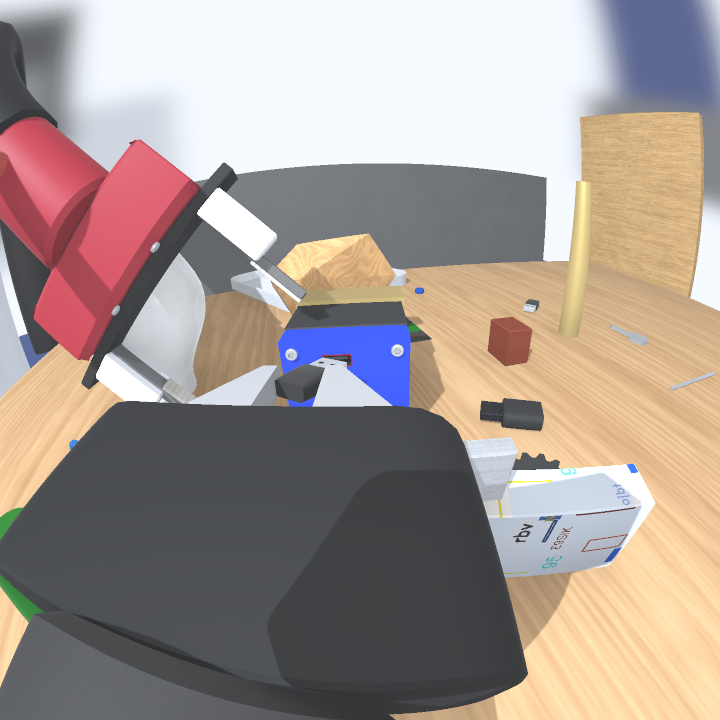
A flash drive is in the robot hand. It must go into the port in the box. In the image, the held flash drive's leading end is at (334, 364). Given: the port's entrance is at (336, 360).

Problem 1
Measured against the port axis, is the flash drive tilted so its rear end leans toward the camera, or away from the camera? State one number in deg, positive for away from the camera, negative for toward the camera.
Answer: -1
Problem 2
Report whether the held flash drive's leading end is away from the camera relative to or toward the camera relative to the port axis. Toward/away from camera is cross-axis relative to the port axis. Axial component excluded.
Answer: Toward
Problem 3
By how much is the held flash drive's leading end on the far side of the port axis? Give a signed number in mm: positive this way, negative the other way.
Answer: -3
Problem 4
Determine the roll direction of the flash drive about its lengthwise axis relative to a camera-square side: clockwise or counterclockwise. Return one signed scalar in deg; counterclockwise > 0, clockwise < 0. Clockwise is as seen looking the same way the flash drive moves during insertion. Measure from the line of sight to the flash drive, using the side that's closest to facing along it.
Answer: -35
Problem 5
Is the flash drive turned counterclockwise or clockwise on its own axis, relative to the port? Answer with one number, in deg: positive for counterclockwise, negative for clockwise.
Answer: -1
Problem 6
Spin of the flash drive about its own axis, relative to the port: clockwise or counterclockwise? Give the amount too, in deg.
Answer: Clockwise, 1°
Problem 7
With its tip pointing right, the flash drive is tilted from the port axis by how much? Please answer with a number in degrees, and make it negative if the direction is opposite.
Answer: +28
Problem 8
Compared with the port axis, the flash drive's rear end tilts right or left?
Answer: Left
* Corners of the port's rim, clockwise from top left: (322, 356), (350, 355), (351, 365), (323, 366)
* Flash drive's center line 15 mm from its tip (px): (313, 377)
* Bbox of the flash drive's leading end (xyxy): [322, 357, 347, 372]
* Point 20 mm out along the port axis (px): (332, 384)
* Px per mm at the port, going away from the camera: 2.0
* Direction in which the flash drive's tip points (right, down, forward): [0.47, -0.28, 0.84]
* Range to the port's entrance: 14.7 cm
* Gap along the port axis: 9 mm
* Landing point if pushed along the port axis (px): (336, 355)
